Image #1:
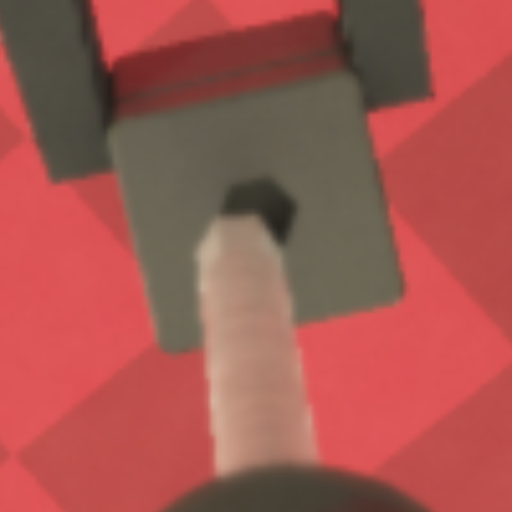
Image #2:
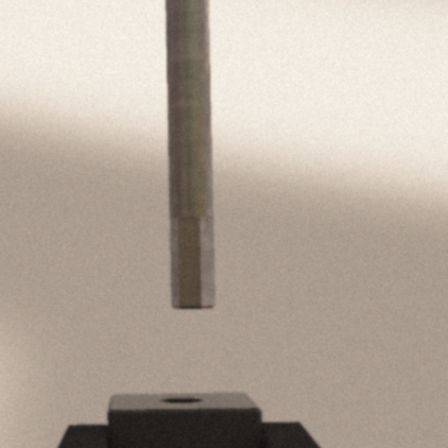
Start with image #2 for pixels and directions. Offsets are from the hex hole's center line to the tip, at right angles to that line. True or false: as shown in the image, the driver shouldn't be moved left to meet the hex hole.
False
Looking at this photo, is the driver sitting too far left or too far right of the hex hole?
It's sitting too far right.
